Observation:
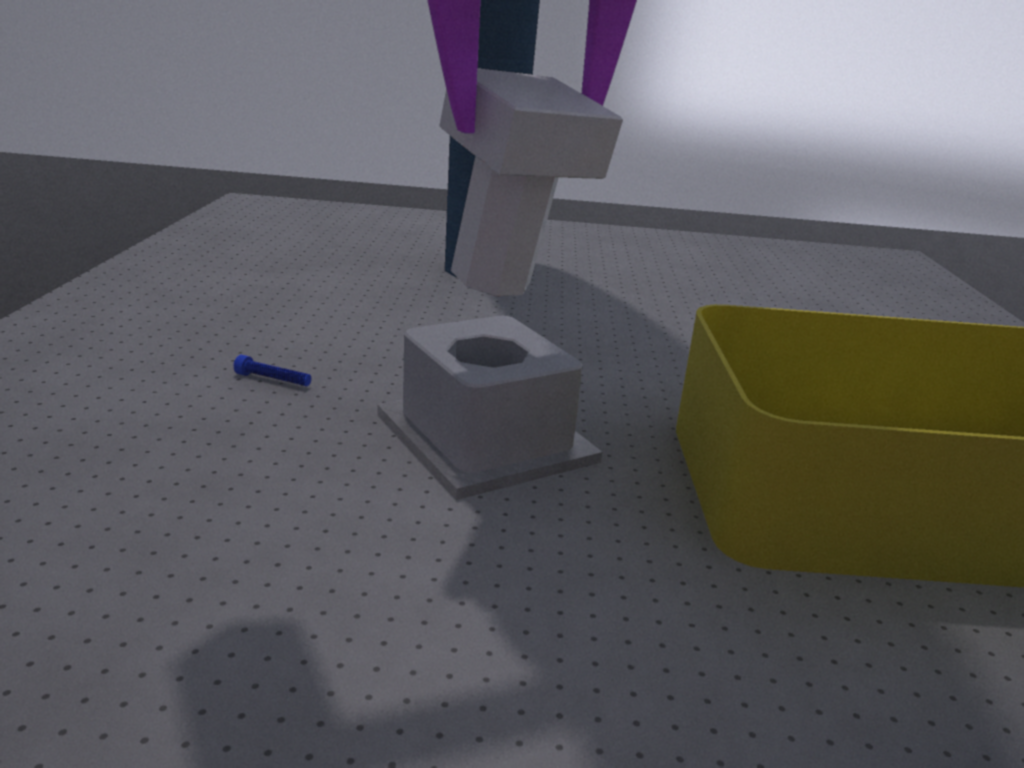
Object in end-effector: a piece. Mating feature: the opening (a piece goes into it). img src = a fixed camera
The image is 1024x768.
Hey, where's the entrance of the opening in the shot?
x=488, y=350
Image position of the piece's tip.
x=490, y=278
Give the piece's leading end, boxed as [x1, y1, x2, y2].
[454, 262, 525, 296]
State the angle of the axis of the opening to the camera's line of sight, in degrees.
67
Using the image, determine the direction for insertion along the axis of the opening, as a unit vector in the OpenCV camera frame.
[-0.07, 0.90, 0.42]
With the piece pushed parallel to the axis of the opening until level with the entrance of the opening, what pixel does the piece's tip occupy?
x=485, y=350
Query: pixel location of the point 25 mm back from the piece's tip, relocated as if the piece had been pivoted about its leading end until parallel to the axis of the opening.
x=493, y=229
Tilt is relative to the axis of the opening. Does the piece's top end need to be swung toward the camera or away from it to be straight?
The top end needs to be swung away from the camera.
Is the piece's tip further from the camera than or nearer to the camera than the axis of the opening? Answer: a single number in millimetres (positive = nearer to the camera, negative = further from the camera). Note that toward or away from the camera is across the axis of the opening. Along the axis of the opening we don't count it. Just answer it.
0.6
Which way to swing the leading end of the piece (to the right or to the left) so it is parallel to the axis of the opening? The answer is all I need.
Right
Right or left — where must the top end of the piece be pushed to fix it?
It must be pushed to the left.
